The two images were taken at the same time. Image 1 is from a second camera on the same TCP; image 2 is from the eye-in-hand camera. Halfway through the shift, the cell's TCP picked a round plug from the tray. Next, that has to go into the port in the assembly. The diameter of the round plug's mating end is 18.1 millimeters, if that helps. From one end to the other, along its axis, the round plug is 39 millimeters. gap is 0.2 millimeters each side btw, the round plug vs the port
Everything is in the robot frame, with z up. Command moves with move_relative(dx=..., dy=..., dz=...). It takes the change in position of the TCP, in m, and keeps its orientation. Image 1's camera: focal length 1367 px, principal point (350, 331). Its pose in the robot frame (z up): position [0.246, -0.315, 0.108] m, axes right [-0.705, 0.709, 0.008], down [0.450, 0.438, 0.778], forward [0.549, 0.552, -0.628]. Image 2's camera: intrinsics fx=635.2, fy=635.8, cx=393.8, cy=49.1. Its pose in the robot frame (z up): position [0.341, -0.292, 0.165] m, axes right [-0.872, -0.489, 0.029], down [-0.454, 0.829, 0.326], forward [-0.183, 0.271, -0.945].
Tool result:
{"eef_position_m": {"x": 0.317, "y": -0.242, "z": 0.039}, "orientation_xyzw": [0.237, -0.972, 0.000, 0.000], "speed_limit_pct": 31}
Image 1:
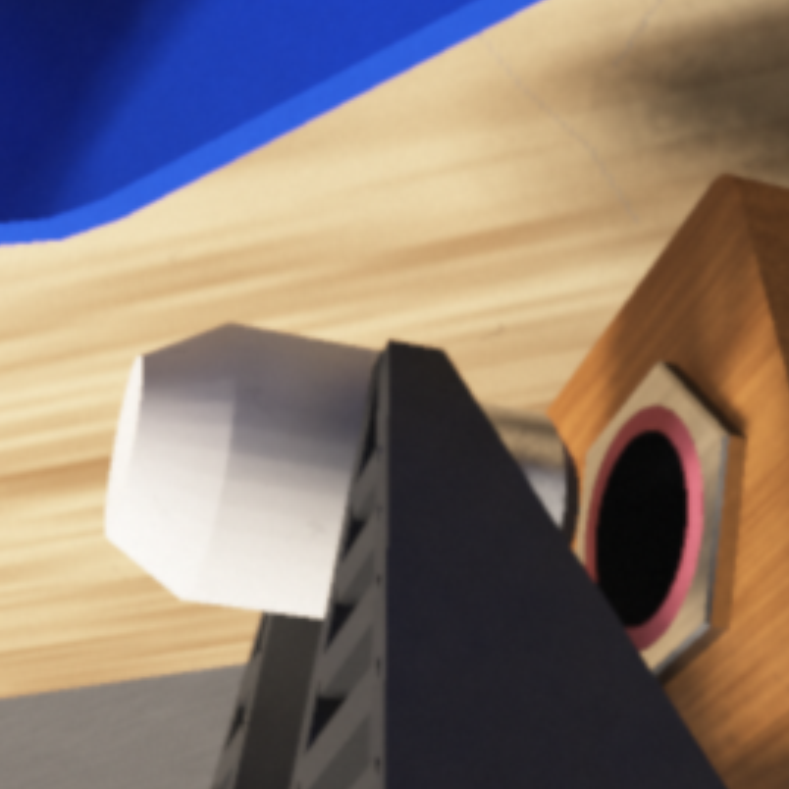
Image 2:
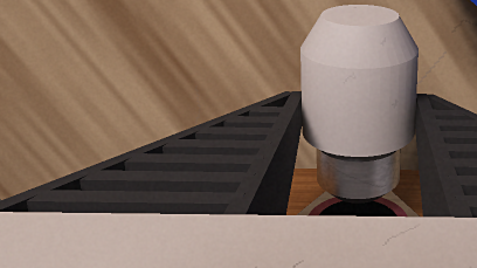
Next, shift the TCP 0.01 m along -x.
move_relative(dx=-0.010, dy=0.000, dz=0.000)
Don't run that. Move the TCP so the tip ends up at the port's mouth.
move_relative(dx=-0.004, dy=0.008, dz=0.000)
